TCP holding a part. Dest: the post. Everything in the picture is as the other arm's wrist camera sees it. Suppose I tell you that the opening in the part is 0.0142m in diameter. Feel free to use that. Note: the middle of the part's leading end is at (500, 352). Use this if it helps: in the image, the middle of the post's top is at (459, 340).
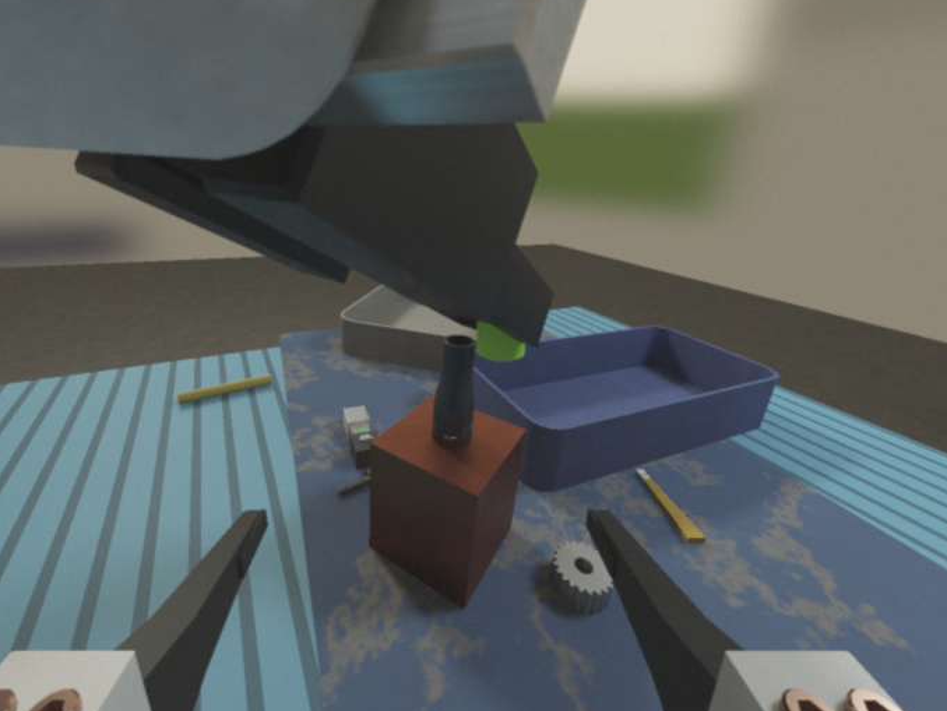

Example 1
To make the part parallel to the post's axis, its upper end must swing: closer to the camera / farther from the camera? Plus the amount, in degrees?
2° closer

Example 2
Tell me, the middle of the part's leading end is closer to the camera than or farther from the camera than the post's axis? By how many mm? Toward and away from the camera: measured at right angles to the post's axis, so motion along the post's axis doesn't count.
8.7 mm closer

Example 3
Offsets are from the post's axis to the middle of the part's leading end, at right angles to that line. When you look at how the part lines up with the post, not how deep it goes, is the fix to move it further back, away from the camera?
Yes

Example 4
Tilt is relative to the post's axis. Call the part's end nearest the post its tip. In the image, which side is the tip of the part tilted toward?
Right

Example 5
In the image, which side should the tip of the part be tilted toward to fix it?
Left

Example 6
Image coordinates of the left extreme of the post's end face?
(443, 338)

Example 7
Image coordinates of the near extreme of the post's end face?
(458, 346)

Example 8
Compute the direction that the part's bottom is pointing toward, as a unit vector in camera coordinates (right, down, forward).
[0.01, 0.96, 0.28]

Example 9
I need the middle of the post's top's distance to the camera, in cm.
16.5 cm

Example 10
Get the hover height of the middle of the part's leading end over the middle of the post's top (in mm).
0.8

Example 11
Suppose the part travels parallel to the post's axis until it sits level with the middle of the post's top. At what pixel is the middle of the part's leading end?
(499, 354)
